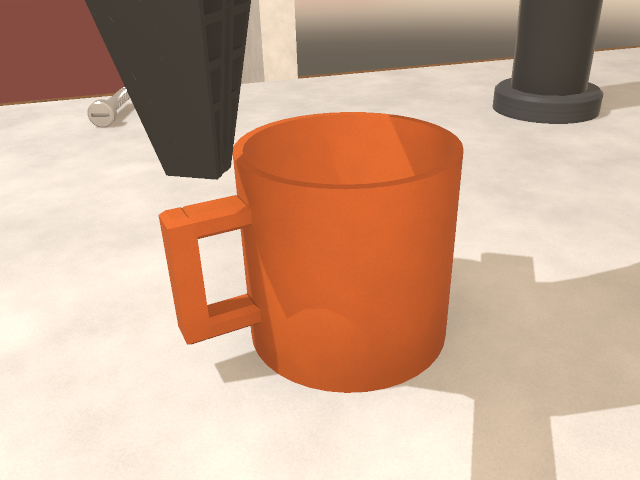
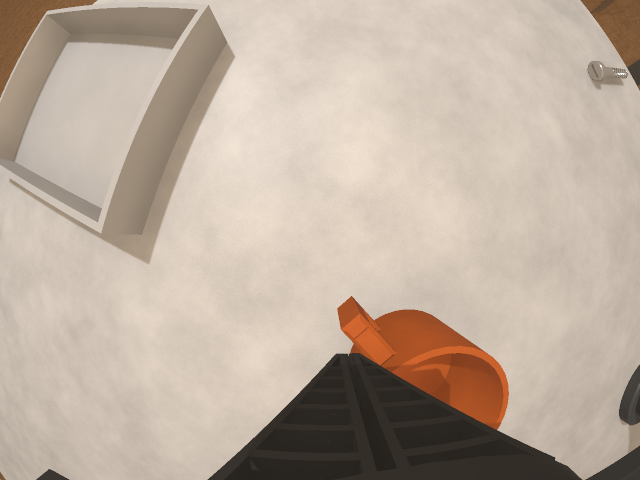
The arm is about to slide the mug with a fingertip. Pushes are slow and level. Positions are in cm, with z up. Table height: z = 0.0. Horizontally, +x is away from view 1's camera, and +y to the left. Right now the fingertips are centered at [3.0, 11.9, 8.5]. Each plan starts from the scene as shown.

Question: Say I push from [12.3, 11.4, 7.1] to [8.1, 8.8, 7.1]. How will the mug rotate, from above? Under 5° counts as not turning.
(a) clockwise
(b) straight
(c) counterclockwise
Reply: b

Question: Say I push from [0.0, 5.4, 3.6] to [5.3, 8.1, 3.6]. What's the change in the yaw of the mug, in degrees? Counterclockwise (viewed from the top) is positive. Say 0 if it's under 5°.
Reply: -20

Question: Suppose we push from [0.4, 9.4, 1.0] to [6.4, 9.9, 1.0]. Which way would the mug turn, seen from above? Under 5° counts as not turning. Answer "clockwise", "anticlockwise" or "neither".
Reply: clockwise
